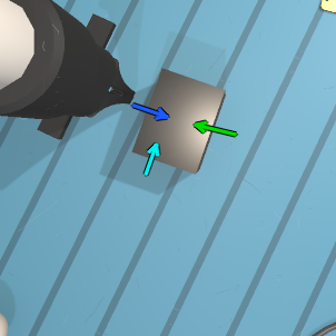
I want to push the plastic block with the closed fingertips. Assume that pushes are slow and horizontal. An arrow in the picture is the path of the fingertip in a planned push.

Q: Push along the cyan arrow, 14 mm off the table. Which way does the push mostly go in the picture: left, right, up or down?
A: up

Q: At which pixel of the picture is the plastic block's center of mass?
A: [182, 121]

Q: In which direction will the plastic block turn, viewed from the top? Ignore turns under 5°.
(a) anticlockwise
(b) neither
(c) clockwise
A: c
